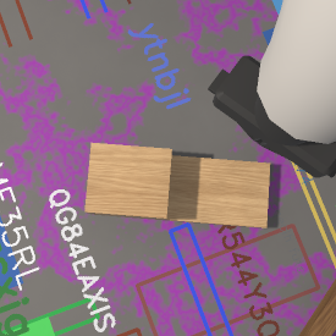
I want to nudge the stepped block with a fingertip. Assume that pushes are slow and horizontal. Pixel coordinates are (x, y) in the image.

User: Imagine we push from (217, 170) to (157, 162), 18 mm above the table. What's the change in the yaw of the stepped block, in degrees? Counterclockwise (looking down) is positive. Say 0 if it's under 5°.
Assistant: 18
